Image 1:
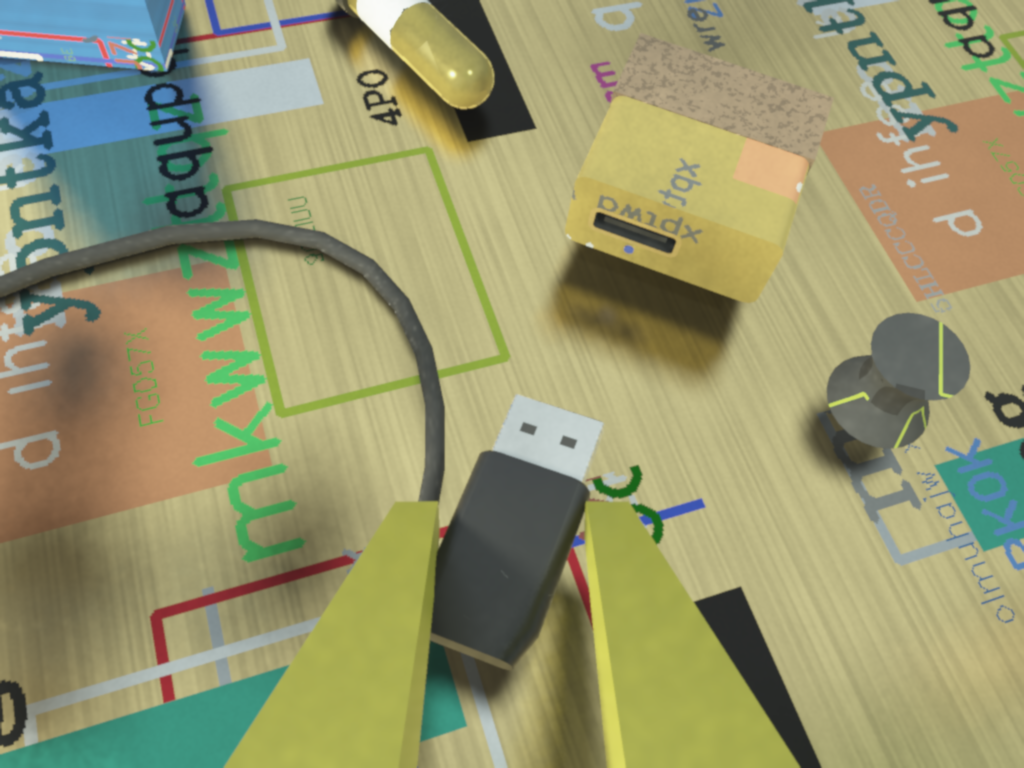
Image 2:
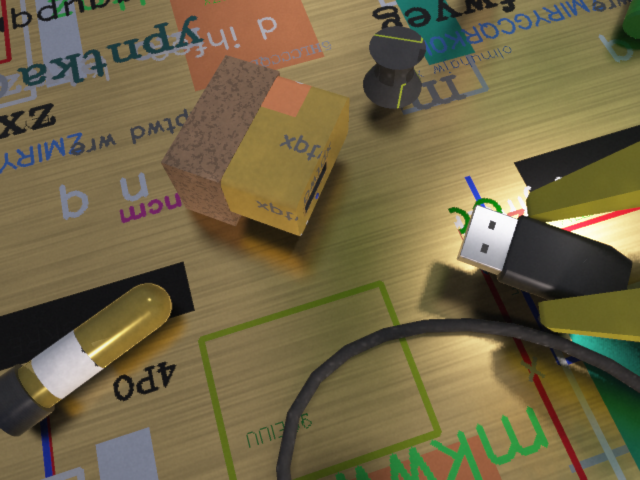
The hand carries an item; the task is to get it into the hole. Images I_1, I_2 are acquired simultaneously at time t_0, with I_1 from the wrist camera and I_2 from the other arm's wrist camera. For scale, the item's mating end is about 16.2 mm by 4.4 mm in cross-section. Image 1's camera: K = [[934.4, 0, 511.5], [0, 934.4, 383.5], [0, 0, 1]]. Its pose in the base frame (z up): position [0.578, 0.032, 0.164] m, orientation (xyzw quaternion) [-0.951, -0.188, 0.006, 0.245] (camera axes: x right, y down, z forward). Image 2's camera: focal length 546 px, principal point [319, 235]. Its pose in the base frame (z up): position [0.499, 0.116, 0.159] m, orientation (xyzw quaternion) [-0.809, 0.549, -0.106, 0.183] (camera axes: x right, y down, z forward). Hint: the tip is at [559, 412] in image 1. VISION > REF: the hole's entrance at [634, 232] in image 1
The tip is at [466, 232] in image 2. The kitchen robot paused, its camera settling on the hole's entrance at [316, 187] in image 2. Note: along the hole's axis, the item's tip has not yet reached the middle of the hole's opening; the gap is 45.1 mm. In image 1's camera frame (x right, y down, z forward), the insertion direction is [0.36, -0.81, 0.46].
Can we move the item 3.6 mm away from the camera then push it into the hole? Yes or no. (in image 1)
No. Tilt the item's tail end 3° towards the camera, pivoting on its tip. Roll it 6° clockwise, as seen from its tail end. Then make that move, and guide it straight in.
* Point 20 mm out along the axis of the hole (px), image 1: [602, 310]
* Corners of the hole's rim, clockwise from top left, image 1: [596, 210], [677, 239], [671, 254], [592, 226]
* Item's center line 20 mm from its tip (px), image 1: [518, 516]
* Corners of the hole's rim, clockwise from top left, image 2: [326, 160], [326, 168], [305, 214], [304, 206]
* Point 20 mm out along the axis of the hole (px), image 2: [379, 208]
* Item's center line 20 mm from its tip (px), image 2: [537, 257]
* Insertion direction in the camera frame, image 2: [-0.93, -0.33, 0.18]
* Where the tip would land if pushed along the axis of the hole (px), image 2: [315, 181]
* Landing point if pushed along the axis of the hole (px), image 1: [637, 221]
